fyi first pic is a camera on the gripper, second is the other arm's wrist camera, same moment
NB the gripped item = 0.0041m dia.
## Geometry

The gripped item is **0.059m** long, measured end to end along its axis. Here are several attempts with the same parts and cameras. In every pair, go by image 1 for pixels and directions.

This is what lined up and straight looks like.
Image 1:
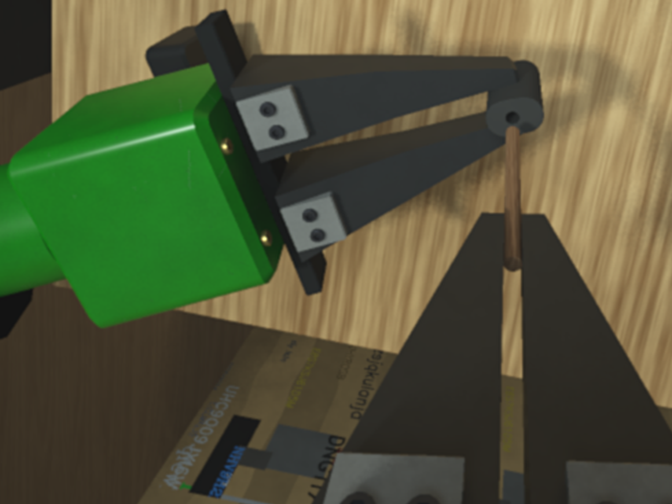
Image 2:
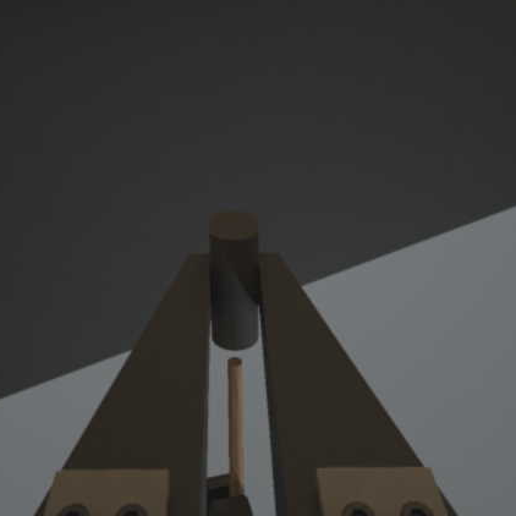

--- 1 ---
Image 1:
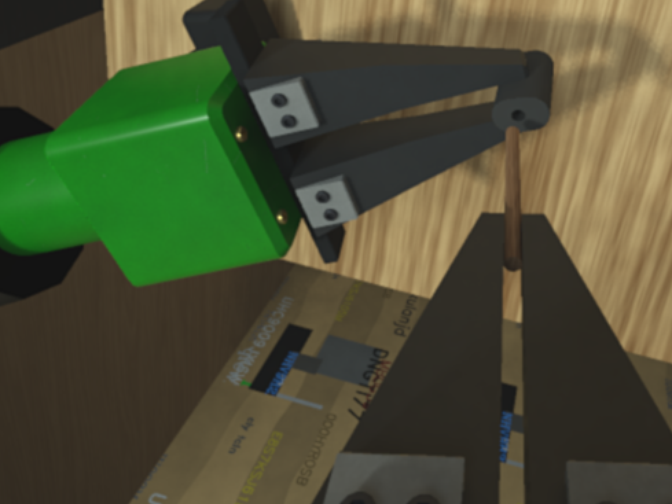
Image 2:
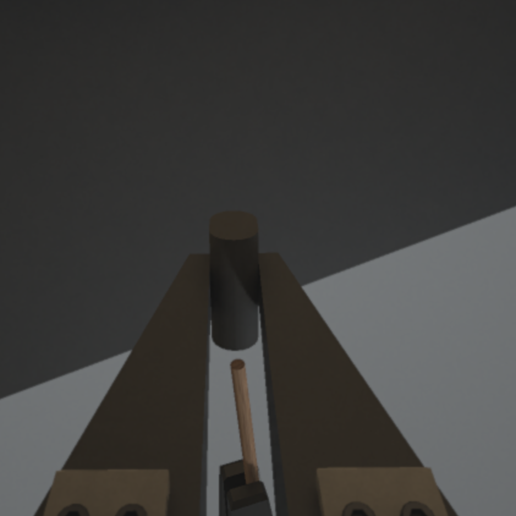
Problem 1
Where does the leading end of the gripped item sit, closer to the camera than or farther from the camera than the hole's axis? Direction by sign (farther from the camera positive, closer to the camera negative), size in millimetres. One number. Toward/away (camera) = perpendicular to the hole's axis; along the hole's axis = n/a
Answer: -0.4
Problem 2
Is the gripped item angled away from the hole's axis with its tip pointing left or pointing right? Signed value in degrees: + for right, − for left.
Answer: -4.7
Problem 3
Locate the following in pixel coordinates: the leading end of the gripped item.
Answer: [512, 132]

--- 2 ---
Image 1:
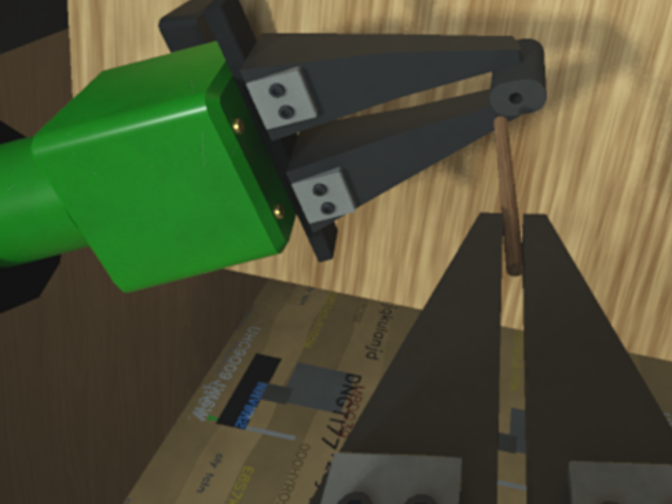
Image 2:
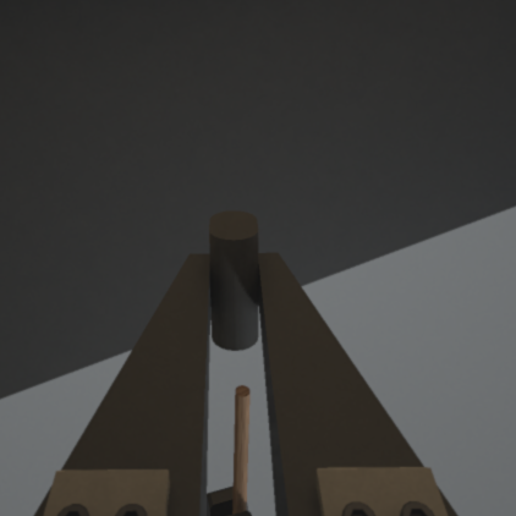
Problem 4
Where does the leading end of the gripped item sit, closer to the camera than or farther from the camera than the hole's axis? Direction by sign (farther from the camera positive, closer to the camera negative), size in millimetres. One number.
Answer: -0.9
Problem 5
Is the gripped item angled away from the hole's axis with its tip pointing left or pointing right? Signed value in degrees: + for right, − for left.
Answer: -5.3
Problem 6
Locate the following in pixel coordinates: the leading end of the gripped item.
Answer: [500, 122]

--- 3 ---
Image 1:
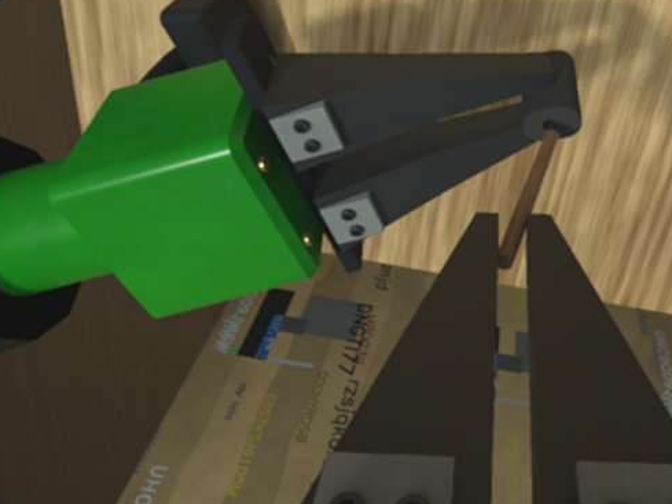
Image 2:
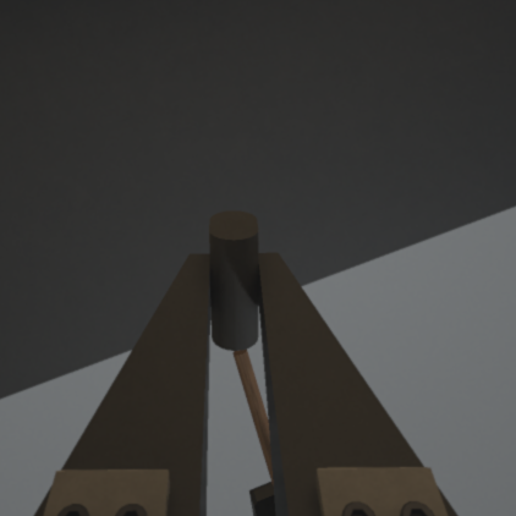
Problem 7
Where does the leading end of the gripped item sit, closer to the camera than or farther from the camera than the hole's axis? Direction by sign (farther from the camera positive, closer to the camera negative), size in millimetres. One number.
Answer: -1.5
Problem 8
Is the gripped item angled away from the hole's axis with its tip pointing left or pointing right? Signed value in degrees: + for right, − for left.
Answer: 12.1
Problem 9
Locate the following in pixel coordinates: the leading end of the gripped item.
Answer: [551, 136]

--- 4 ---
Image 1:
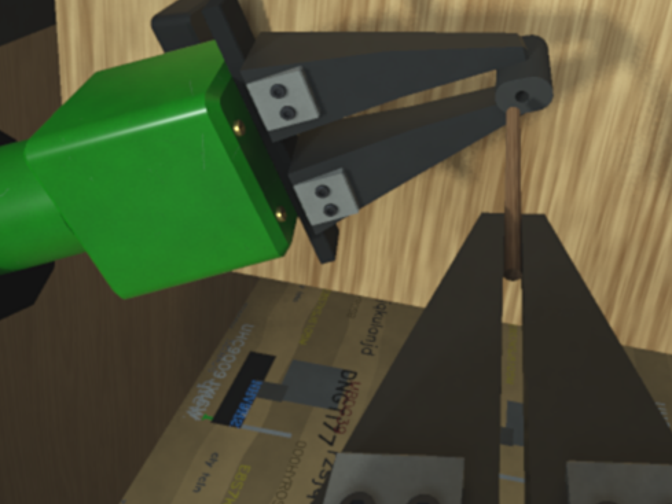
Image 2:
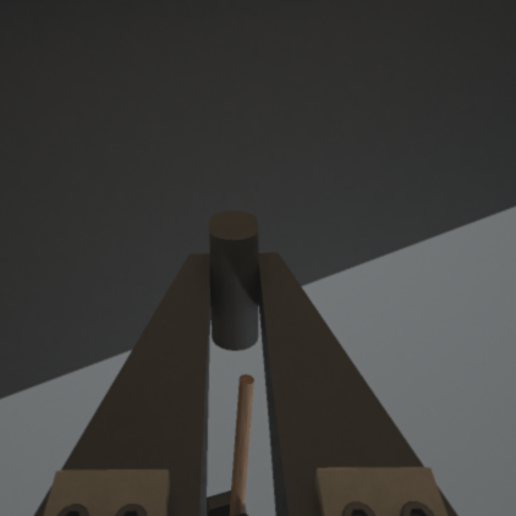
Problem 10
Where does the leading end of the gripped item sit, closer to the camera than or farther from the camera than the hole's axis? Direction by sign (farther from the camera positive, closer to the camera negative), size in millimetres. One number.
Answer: -2.7
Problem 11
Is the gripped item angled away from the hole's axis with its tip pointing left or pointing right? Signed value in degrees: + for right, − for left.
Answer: 0.2
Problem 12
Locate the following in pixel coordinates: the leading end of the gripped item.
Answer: [513, 112]
